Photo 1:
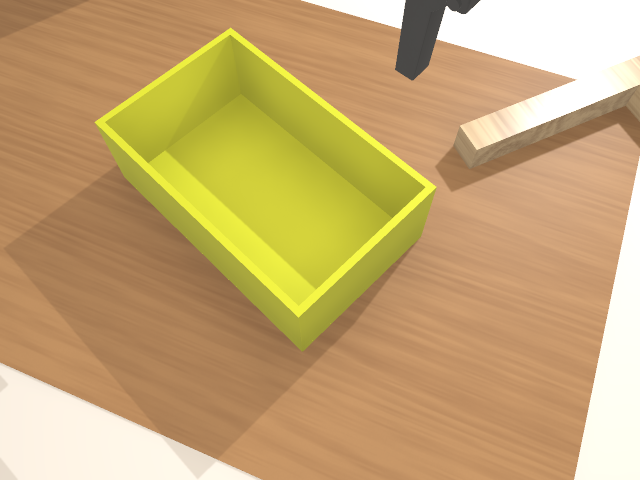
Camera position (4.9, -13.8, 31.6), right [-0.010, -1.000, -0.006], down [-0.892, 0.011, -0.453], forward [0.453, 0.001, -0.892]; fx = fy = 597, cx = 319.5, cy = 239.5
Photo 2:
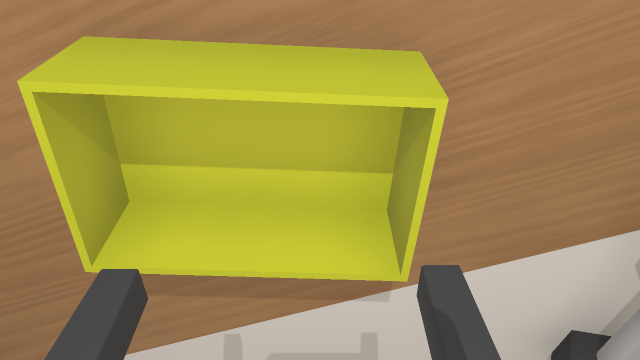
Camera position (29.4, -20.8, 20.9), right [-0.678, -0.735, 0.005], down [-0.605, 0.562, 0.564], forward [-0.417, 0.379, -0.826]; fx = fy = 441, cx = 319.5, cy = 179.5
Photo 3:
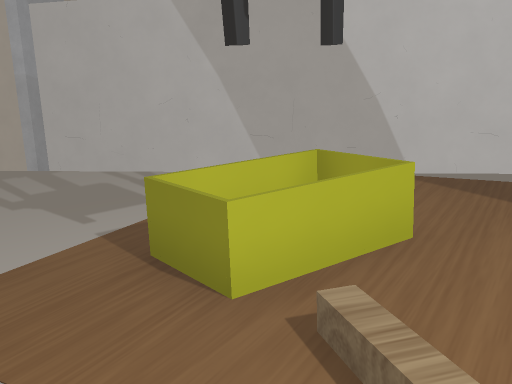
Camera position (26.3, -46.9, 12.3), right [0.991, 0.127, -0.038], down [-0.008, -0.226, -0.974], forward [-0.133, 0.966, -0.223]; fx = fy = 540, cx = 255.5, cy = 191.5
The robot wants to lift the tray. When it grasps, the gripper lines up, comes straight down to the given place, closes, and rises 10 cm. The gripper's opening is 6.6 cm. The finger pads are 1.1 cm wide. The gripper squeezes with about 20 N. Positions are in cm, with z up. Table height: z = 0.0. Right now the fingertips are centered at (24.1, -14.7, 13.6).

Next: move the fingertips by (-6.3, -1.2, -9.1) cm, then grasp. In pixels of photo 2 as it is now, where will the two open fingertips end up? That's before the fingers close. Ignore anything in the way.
(339, 190) and (483, 188)

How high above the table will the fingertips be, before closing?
4.5 cm

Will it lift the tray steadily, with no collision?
Yes

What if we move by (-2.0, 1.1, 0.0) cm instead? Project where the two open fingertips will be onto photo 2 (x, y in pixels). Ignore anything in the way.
(181, 342) and (427, 339)
